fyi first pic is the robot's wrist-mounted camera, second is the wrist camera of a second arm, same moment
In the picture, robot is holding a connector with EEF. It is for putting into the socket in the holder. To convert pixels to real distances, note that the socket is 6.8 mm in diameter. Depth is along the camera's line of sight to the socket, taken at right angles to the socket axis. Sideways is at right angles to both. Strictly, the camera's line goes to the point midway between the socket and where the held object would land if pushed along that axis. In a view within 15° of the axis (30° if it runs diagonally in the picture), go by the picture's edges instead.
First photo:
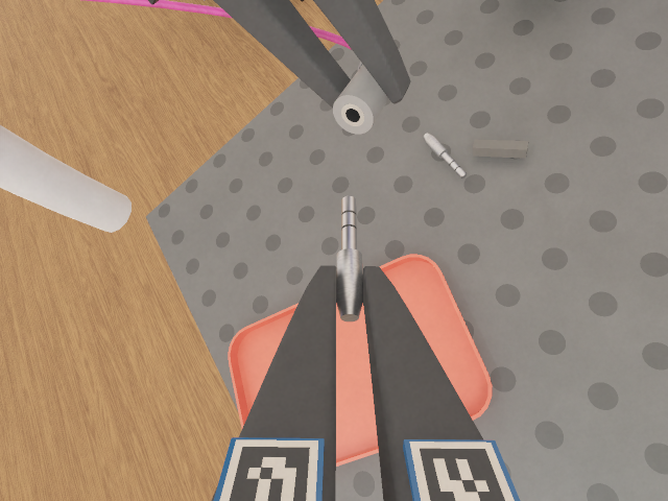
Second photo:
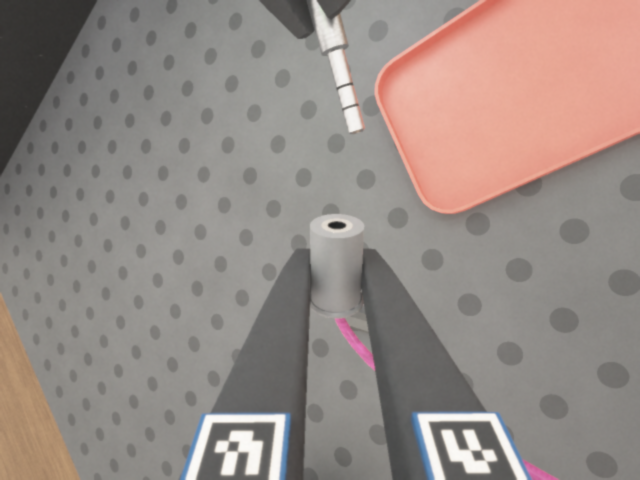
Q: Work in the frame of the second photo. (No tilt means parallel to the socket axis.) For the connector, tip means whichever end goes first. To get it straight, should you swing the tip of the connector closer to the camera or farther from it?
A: farther

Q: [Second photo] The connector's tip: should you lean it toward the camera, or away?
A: away

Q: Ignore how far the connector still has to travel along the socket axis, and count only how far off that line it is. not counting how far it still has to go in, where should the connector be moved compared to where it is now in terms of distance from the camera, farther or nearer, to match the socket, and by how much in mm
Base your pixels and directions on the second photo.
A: nearer, 23.7 mm

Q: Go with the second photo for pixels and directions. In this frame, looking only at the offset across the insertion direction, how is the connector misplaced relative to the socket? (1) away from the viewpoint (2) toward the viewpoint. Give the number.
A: 1

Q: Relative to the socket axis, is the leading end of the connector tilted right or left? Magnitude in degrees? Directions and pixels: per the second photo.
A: Right, 17.4°

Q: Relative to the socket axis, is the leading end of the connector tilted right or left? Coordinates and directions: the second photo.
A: Right
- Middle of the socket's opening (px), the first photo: [352, 115]
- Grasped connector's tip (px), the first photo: [348, 199]
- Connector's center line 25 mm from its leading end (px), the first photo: [349, 245]
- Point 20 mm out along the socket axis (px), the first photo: [333, 143]
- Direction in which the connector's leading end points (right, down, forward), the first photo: [0.00, -0.82, 0.57]
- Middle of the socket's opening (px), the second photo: [337, 225]
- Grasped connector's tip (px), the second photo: [357, 133]
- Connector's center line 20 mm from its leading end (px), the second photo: [342, 78]
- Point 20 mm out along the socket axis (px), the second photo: [338, 170]
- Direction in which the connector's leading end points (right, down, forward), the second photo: [0.28, 0.94, 0.19]
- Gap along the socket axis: 27.0 mm
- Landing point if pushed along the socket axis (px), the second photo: [354, 200]
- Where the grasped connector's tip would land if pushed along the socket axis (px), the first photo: [371, 160]
